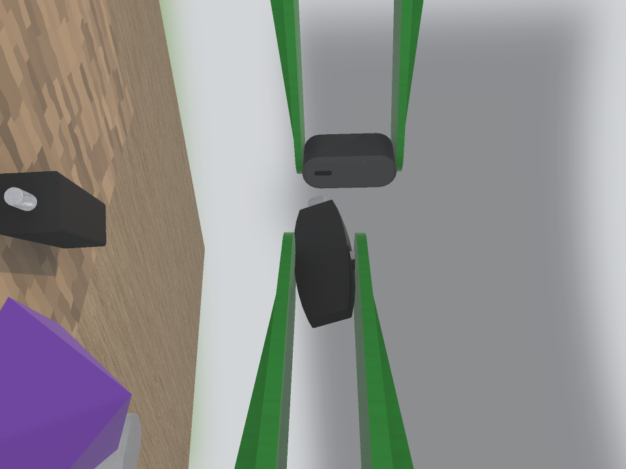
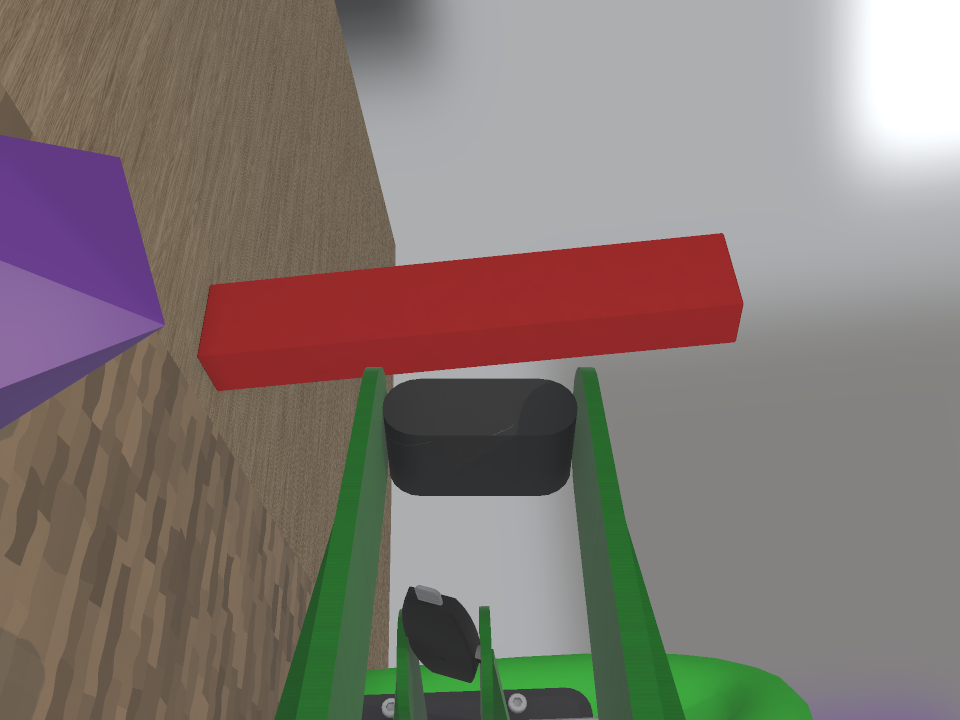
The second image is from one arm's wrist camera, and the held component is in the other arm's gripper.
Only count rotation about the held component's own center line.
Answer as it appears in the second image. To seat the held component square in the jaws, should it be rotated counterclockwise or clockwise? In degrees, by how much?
counterclockwise, 19°
